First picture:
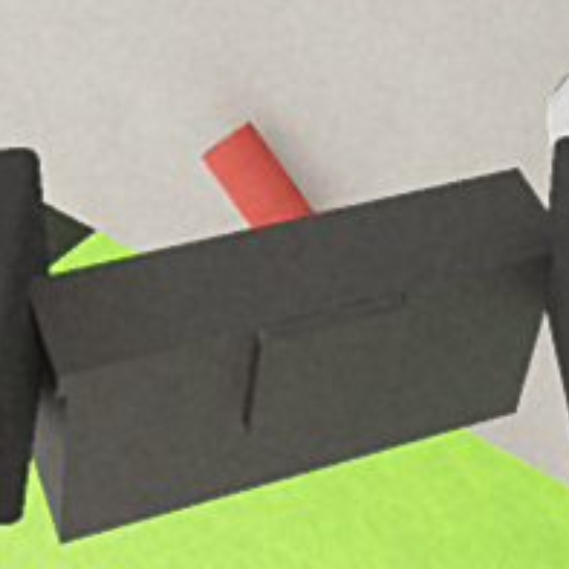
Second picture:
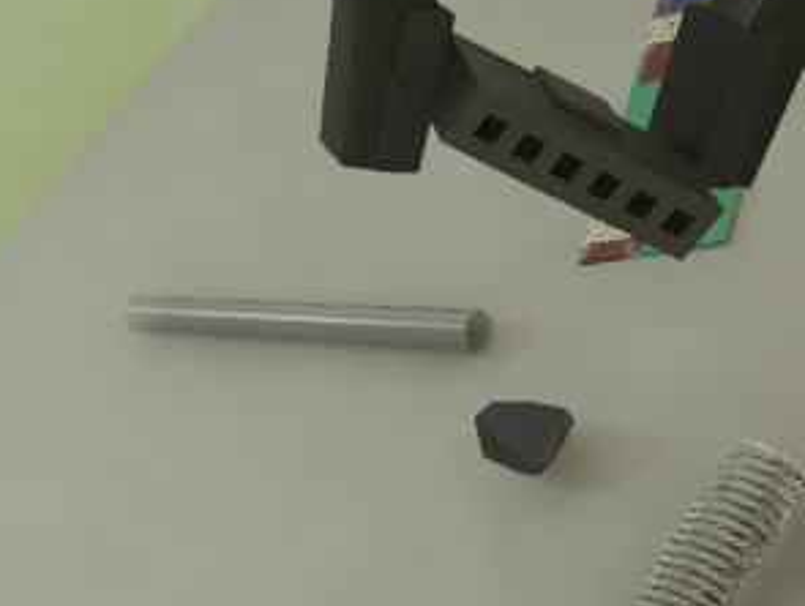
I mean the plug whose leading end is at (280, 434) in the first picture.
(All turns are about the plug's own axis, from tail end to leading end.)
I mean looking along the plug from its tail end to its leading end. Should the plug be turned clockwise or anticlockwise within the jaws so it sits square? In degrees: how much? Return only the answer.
20° clockwise
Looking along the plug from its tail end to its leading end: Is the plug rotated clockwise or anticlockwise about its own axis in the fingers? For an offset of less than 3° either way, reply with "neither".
anticlockwise
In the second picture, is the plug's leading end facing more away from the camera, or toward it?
toward
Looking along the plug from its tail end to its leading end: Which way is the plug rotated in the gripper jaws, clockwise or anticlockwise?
anticlockwise
